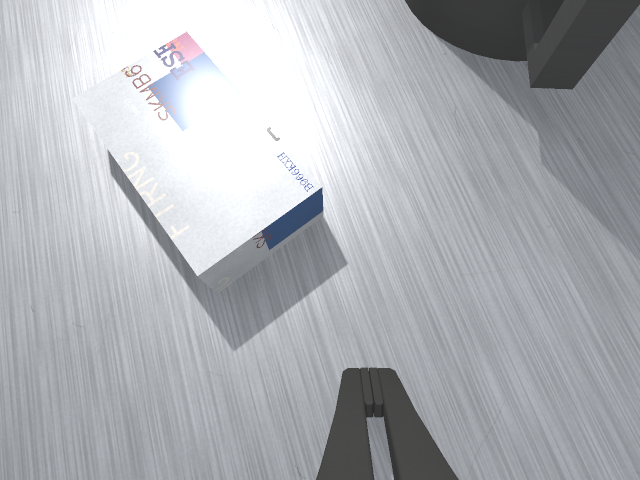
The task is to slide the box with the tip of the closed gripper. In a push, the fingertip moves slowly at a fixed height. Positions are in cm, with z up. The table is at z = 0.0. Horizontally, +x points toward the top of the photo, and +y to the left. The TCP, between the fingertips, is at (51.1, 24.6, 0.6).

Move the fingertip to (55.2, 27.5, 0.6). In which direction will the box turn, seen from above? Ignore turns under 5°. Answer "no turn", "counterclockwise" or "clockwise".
no turn
